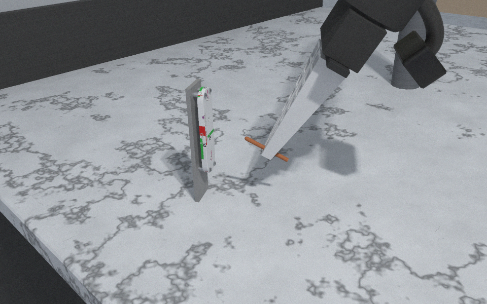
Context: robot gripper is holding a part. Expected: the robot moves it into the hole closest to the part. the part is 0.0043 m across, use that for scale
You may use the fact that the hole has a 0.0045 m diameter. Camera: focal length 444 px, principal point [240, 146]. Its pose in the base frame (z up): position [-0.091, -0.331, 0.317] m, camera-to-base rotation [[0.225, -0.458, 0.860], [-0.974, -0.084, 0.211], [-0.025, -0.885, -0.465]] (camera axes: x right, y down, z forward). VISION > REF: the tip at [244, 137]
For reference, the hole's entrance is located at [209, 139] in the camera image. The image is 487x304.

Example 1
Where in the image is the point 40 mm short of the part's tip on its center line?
[279, 155]
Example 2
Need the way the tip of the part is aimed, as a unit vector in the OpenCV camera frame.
[-0.88, -0.46, -0.14]
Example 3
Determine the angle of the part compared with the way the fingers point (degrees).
90.0 degrees
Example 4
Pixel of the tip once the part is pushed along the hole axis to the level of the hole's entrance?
[209, 133]
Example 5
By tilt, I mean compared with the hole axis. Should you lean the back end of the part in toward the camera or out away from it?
toward
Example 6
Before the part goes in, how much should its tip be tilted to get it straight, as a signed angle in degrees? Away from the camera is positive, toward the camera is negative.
+23.3°
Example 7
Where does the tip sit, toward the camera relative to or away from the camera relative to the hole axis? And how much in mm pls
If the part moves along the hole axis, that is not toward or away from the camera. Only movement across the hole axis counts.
Unclear from this view: somewhere between 14 mm toward and 1 mm toward. I'd look again from closer, or from another side.
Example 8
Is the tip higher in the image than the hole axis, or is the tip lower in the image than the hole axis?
higher
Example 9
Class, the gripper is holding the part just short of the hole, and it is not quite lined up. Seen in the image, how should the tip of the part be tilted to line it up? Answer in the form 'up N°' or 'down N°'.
down 21.2°
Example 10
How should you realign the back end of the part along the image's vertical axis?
Tilt it up
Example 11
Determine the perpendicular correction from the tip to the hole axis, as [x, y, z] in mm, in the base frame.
[0.6, 0.0, -6.4]
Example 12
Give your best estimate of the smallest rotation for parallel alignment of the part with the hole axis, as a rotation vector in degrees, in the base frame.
[-30, 2, -9]
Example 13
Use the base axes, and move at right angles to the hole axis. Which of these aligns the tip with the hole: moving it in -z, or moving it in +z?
-z
